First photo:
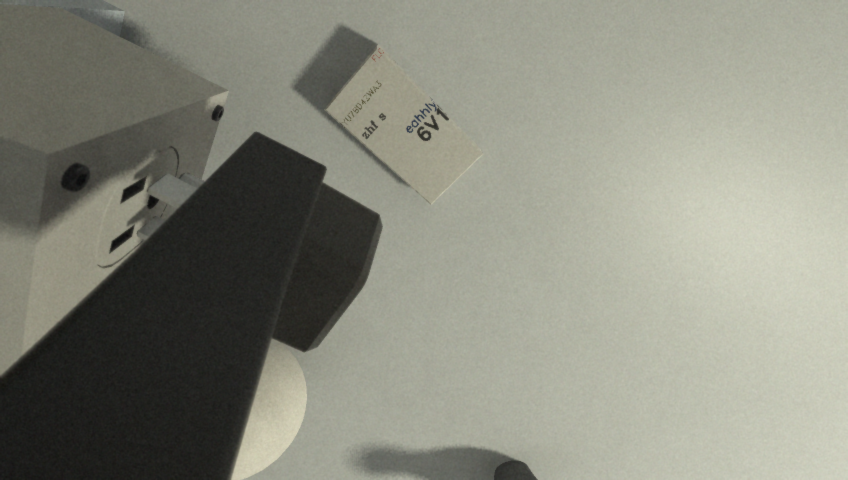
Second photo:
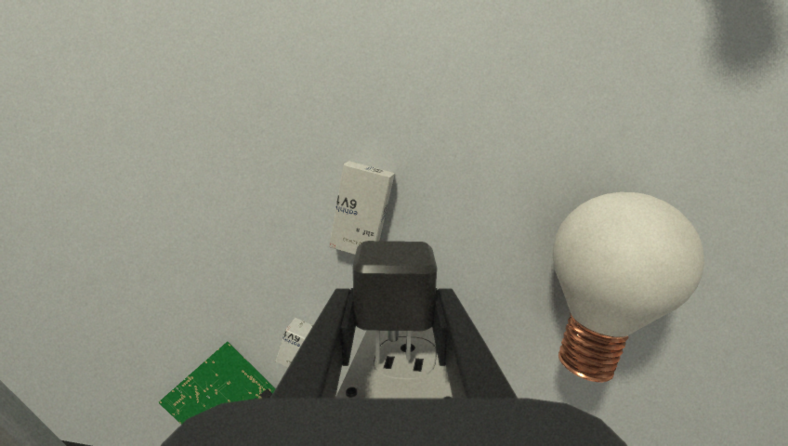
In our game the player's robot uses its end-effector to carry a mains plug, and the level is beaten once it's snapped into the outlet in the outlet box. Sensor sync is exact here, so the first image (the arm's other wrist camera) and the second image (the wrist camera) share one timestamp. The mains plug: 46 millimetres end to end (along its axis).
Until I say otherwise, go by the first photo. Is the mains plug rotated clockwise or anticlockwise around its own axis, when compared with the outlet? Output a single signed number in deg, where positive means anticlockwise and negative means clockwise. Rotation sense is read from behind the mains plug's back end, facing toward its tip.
11
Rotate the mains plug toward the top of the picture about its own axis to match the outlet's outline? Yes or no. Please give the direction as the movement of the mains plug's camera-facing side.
Yes
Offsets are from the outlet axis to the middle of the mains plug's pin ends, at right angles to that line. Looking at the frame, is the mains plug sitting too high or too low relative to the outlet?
Too high
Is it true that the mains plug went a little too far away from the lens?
No
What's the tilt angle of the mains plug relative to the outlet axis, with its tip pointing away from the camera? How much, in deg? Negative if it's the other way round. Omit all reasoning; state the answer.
-1
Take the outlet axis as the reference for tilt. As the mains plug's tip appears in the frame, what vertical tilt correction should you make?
Tip tilted down
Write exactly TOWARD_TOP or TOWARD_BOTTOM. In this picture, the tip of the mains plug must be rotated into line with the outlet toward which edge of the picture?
TOWARD_BOTTOM
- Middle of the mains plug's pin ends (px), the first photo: (165, 192)
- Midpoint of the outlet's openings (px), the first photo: (141, 205)
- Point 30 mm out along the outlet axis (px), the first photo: (273, 257)
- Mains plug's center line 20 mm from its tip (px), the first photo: (251, 236)
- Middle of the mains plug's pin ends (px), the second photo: (393, 347)
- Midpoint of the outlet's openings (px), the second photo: (405, 355)
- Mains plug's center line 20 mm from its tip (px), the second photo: (393, 308)
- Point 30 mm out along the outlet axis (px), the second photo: (402, 294)
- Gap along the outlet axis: 3.8 mm
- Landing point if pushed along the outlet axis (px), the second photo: (393, 355)
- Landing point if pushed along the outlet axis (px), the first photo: (146, 185)
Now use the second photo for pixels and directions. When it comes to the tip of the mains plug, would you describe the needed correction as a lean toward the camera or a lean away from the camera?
Toward
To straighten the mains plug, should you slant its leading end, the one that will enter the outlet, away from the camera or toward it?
toward
